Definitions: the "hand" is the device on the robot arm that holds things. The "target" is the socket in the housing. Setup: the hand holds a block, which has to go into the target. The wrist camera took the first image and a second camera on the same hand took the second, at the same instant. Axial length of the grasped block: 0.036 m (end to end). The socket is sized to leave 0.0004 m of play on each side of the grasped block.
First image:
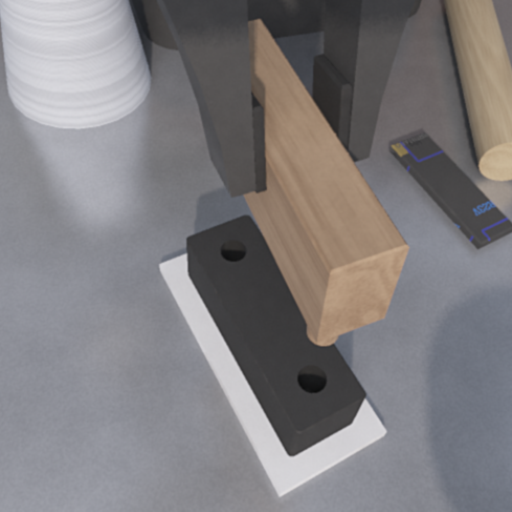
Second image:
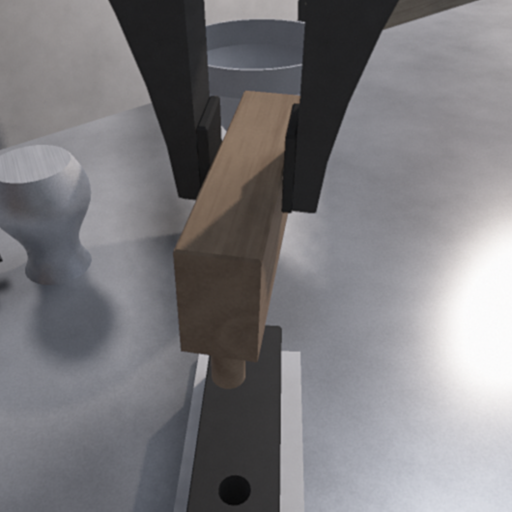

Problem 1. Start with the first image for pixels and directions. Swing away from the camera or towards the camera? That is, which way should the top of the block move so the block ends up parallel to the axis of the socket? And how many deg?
0°
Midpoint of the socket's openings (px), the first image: x=270, y=310
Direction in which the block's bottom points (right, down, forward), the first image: [-0.05, 0.60, 0.80]
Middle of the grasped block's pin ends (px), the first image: x=280, y=249
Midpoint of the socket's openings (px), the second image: x=240, y=411
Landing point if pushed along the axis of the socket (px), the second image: x=250, y=400
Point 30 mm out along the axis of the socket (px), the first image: x=280, y=242
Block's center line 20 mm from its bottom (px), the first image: x=285, y=187
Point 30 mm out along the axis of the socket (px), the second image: x=236, y=324

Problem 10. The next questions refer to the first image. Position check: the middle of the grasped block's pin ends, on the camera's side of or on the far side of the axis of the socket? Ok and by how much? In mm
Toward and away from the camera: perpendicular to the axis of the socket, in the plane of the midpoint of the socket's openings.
4.1 mm to the camera's side

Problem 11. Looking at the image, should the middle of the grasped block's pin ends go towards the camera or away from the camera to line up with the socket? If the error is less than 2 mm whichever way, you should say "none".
Away

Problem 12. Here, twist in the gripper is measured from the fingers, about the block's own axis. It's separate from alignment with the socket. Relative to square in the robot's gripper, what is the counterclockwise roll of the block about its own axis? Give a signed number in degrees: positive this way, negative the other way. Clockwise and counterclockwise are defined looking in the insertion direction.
0

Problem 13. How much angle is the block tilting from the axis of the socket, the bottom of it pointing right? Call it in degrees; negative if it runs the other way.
3

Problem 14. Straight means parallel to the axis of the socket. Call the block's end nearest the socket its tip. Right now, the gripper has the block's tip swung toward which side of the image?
Right
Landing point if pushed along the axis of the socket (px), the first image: x=268, y=325

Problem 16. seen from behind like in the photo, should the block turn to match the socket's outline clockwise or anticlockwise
anticlockwise

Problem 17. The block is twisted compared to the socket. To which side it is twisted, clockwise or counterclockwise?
Clockwise
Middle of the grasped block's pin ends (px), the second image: x=247, y=302
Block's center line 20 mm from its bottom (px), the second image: x=249, y=228
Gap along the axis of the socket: 33.3 mm
